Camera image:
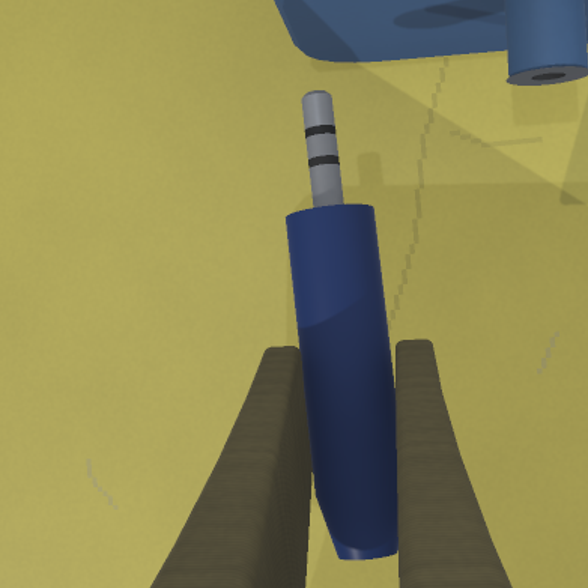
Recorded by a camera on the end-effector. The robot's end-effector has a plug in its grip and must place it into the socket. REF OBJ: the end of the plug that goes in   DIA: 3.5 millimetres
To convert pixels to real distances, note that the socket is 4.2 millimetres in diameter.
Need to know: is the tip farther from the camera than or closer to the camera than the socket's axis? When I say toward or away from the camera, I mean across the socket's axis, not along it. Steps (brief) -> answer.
Tip at (316, 93), socket at (548, 76)
Gap along the axis ≈ 2.3 mm
Pushed straight in, it lands at (314, 73)
Its miss has a component of 24.0 px closer to the camera
Scale that way ≈ 1.78 px/mm
Offset = 24.0 / 1.78 = 13.5 mm
Final answer: Closer

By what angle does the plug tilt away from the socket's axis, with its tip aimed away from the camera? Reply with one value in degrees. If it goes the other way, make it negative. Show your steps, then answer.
If it were straight, the plug would be seen about 78° from end-on
It's seen about 74° from end-on
Its tail end leans 78 - 74 = 4° closer to the camera, so its tip points farther from the camera
Final answer: 4

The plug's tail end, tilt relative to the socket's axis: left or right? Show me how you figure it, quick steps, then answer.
Tip at (316, 93)
50 mm back along its center line: (365, 534)
If it were straight, that would be at (341, 530)
The difference has a component of 27.8 px right
At about 8.91 px/mm, that's 27.8 / 8.91 = 3.1 mm
Its tail end leans asin(3.1 / 50) = 4° that way, so its tip points left
Final answer: Right
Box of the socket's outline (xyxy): [530, 72, 566, 80]
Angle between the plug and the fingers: 58°
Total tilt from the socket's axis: 6°
